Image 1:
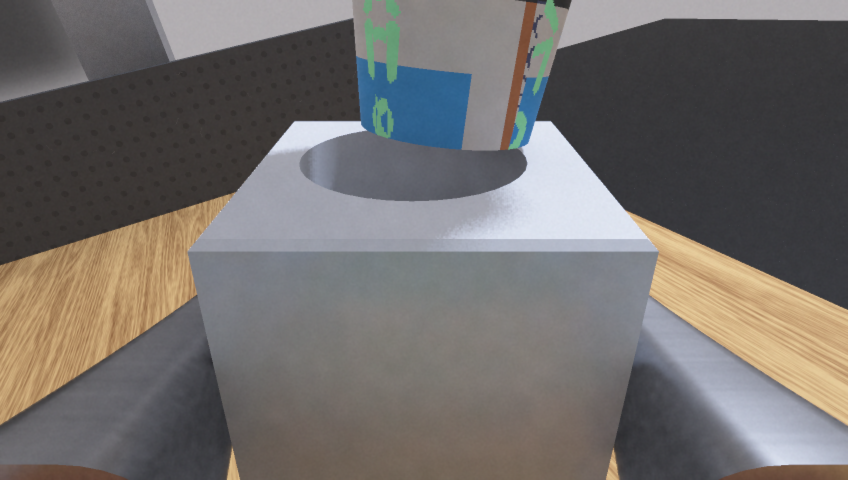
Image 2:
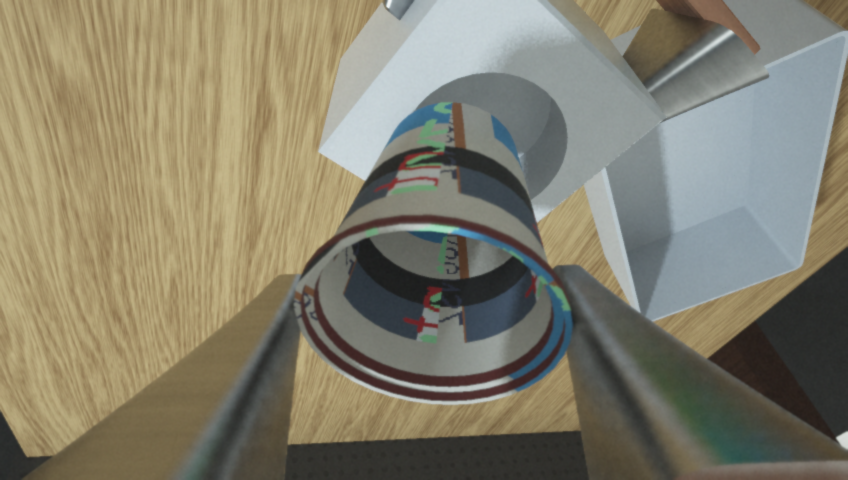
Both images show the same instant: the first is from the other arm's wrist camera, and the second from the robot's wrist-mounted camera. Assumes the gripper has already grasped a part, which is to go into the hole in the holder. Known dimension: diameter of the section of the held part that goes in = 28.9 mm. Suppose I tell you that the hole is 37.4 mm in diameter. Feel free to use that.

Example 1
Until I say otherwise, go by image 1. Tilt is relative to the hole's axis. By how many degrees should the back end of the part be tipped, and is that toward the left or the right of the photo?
5°, toward the left.

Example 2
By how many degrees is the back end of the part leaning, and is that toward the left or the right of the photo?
5°, toward the right.

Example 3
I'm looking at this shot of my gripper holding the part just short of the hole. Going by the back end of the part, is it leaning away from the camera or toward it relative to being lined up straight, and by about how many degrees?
Away from the camera, 5°

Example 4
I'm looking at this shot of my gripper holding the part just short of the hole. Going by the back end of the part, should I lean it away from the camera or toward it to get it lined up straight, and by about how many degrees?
Toward the camera, 5°

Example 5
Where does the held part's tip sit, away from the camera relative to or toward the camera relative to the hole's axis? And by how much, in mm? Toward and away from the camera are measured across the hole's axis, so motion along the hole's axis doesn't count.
away, 5.3 mm

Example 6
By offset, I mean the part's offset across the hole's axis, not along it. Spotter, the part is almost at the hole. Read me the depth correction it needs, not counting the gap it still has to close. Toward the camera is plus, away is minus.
+5.3 mm

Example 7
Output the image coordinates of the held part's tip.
(445, 130)

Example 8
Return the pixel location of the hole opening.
(413, 157)

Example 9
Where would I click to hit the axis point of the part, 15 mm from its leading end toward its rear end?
(455, 37)

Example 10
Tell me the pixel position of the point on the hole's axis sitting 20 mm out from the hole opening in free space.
(412, 28)

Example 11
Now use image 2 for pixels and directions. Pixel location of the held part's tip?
(451, 162)

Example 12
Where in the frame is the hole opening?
(483, 151)

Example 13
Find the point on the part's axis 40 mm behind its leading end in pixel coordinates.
(434, 296)

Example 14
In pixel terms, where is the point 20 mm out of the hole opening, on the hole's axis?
(494, 206)

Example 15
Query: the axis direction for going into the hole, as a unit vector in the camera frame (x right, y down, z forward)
[-0.02, -0.66, 0.75]

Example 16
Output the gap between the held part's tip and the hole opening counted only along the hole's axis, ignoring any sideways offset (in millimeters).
3.1 mm

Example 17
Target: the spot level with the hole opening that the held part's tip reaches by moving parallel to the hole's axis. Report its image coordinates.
(450, 154)

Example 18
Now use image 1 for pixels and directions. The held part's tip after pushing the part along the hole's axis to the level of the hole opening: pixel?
(444, 147)
